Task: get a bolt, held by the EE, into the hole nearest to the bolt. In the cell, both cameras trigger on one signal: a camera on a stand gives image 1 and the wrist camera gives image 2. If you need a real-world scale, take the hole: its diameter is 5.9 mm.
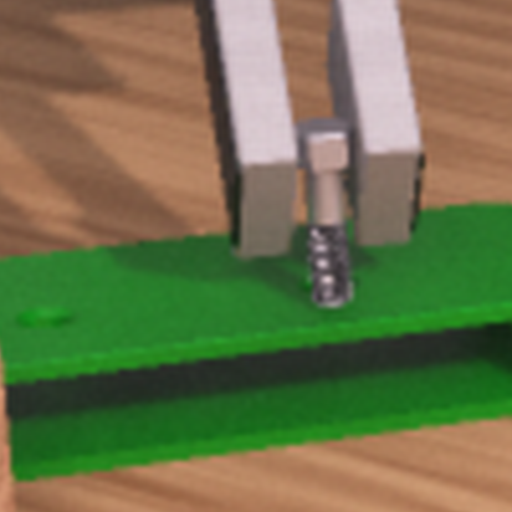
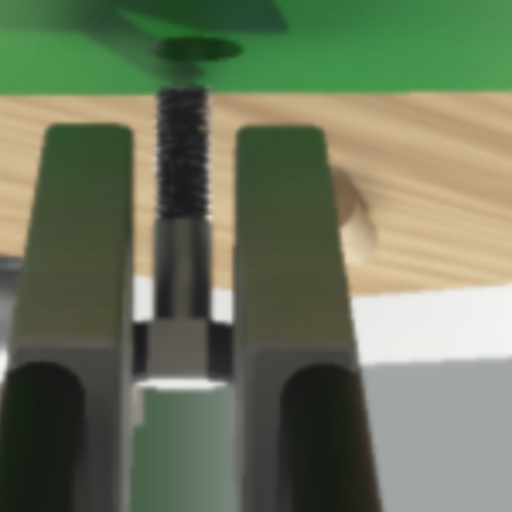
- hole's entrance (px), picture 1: (329, 283)
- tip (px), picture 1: (332, 300)
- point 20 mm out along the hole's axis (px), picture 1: (319, 132)
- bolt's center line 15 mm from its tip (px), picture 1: (324, 185)
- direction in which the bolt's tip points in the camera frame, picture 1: [-0.01, 0.94, 0.34]
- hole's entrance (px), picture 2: (194, 49)
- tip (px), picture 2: (183, 90)
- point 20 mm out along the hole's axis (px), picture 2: (193, 320)
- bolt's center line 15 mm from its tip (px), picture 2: (182, 279)
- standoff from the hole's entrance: 1.0 mm
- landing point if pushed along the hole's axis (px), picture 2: (184, 78)
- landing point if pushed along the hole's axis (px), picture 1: (332, 307)
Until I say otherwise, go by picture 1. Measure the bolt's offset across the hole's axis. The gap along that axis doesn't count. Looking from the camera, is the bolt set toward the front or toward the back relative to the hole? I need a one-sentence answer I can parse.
It is set toward the front.
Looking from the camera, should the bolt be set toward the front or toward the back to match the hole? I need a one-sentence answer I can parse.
It should be set toward the back.
